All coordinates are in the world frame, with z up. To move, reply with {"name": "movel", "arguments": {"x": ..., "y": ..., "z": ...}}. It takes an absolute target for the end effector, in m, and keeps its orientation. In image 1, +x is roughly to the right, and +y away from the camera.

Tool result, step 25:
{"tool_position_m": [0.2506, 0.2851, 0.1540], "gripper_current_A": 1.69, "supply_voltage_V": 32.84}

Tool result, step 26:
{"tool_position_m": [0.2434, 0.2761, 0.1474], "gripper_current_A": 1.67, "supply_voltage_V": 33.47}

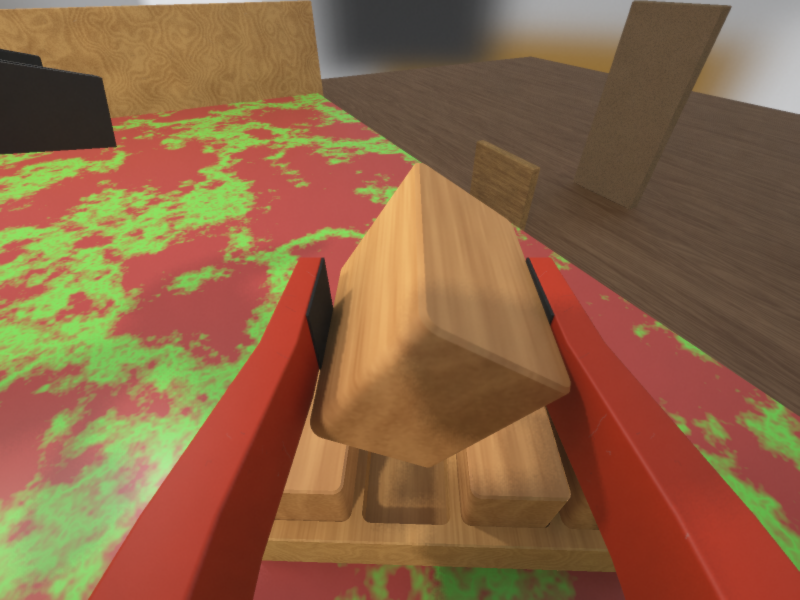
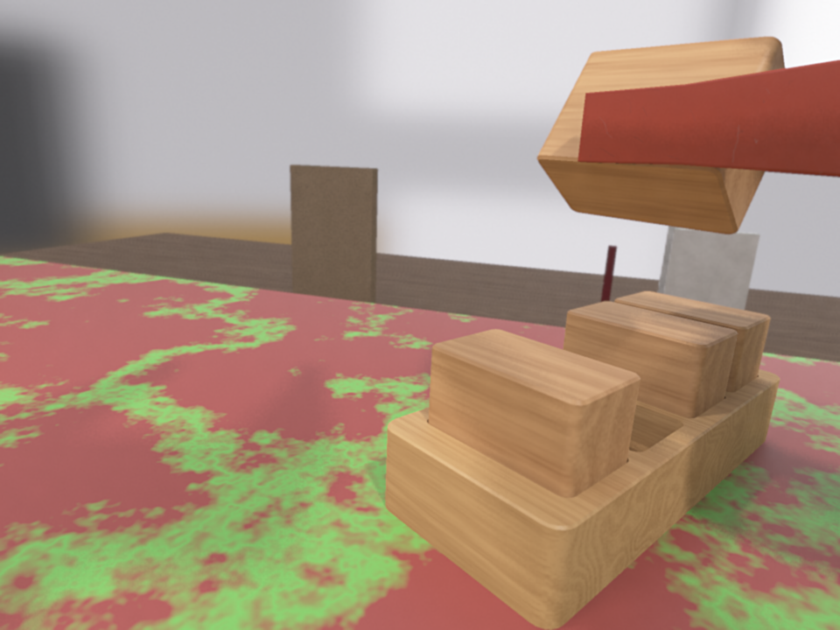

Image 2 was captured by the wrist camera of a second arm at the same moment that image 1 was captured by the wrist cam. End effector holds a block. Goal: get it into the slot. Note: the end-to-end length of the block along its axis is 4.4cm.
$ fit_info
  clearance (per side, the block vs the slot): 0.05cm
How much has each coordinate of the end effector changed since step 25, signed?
[-0.0072, -0.0090, -0.0066]

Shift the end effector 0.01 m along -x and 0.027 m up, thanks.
{"name": "movel", "arguments": {"x": 0.2334, "y": 0.2761, "z": 0.1744}}
